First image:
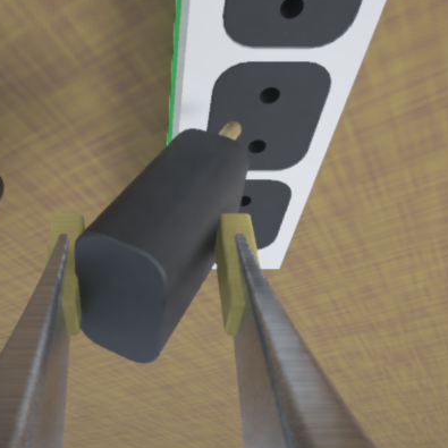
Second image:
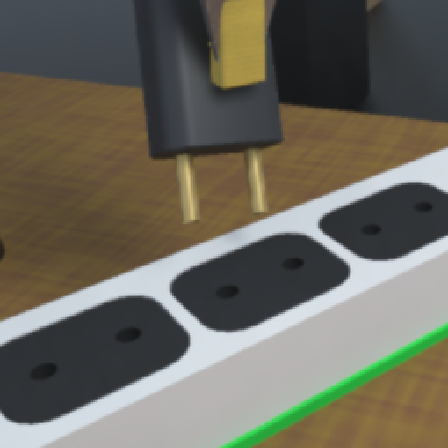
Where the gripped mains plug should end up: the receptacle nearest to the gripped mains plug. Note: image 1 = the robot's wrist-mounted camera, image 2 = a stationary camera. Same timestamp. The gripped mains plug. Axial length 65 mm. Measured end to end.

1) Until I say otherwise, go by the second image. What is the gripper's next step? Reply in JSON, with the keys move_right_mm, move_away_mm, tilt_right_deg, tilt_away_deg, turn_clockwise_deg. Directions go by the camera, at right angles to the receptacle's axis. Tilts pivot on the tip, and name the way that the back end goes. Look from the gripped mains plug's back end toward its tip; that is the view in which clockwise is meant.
{"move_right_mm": 7.0, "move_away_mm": -9.1, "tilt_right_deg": 1, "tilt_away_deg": -31, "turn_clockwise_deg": 0}
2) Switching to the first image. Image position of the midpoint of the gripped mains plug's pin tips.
(228, 158)
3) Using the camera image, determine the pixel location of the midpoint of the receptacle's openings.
(263, 122)
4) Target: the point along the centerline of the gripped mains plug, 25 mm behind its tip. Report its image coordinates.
(194, 203)
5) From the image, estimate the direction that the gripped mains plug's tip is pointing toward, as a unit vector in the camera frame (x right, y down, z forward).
[0.46, -0.57, 0.68]
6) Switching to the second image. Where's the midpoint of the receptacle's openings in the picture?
(261, 277)
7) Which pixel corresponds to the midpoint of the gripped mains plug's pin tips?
(226, 218)
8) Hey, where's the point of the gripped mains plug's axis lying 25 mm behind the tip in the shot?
(214, 121)
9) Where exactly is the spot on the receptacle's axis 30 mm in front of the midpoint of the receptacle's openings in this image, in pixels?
(251, 169)
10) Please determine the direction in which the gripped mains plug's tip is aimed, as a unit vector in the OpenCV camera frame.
[0.15, 0.98, -0.15]
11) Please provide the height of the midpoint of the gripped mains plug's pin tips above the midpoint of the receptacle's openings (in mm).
12.7
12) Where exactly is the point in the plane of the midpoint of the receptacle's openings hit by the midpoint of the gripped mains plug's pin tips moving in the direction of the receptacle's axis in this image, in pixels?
(231, 261)
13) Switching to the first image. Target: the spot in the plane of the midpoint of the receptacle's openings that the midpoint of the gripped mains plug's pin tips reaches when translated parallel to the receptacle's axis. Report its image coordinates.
(223, 128)
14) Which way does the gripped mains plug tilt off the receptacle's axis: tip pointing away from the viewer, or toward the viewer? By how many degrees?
21.4° away
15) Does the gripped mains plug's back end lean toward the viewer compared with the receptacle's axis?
Yes
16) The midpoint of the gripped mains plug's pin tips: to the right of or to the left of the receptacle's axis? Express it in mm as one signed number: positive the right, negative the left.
-11.4
